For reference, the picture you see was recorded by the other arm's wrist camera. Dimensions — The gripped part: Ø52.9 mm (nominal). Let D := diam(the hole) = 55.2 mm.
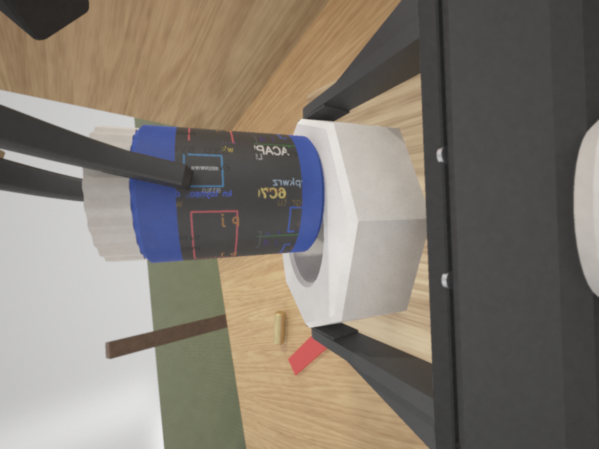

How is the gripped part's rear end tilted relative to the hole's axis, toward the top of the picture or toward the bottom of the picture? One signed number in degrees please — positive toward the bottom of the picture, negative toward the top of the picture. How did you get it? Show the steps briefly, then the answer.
Leading end at (303, 195)
50 mm back along its center line: (188, 195)
If it were straight, that would be at (189, 196)
The difference has a component of 0.3 px toward the top of the picture
At about 2.43 px/mm, that's 0.3 / 2.43 = 0.1 mm
Its rear end leans asin(0.1 / 50) = 0° that way
=> 0

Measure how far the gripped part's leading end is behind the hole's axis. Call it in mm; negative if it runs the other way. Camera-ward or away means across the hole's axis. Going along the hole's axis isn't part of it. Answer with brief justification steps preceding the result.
Leading end at (303, 195), hole at (300, 226)
Gap along the axis ≈ 0.7 mm
Pushed straight in, it lands at (304, 195)
Its miss has a component of 4.7 px toward the viewer
Scale that way ≈ 0.65 px/mm
Offset = 4.7 / 0.65 = 7.2 mm
=> -7.2

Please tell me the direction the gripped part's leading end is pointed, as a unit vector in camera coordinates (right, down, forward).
[0.95, -0.04, 0.32]

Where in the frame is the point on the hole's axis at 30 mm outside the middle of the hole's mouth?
(239, 229)
